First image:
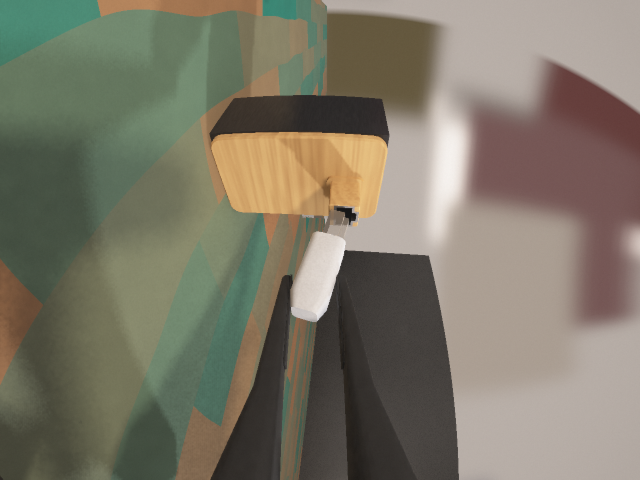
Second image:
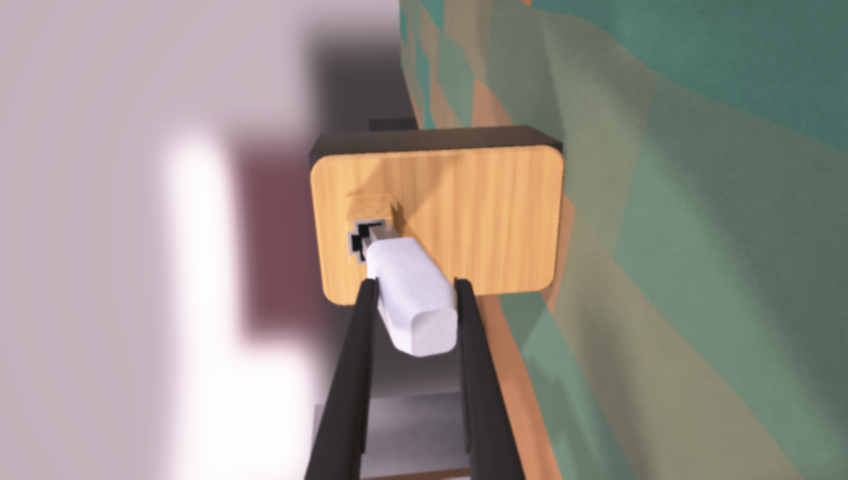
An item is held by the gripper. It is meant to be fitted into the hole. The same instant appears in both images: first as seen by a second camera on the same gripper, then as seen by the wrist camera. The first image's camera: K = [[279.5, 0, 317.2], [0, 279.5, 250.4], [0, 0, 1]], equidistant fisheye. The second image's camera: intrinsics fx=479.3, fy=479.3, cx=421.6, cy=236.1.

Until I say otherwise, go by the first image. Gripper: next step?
Swing the item's tail end 12° right, pivoting on its leading end. Turn it 2° counterclockwise, as seen from its tail end. Shift the item 0.0029 m right. Then slide it straight in.
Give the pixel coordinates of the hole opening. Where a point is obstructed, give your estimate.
x=343, y=216
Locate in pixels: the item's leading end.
x=337, y=218
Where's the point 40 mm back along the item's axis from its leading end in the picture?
x=311, y=294
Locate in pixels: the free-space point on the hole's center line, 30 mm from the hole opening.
x=340, y=272
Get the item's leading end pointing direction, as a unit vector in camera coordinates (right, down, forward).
[0.29, -0.79, 0.54]
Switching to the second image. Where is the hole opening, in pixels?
x=371, y=242
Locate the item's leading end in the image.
x=380, y=243
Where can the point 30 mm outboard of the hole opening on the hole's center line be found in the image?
x=371, y=289
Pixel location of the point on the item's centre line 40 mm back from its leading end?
x=421, y=311
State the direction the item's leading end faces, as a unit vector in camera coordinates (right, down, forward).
[-0.30, -0.36, 0.88]
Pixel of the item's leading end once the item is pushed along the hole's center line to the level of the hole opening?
x=380, y=241
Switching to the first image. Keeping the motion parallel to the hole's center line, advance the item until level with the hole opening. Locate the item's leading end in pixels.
x=337, y=216
